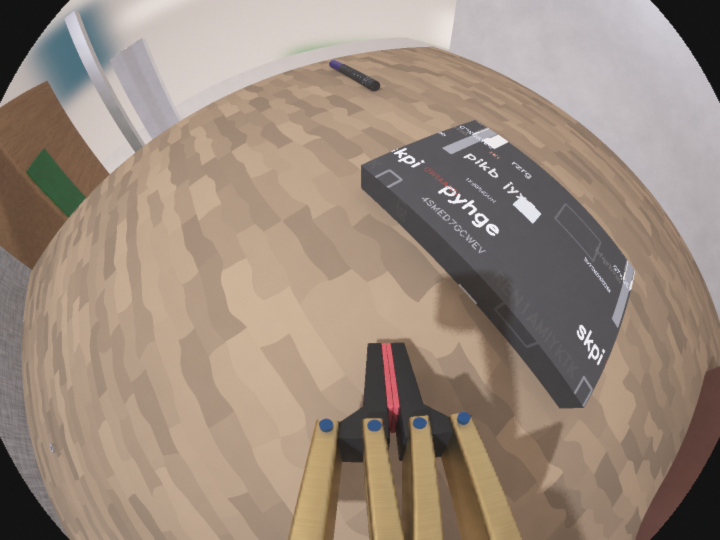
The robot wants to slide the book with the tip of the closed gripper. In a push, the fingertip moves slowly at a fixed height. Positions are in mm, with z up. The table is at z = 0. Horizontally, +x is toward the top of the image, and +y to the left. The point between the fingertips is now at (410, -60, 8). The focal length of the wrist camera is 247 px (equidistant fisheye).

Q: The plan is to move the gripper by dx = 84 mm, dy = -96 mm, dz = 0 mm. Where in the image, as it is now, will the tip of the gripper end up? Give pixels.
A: (512, 224)

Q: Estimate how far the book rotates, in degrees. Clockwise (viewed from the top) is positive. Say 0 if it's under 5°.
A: 9
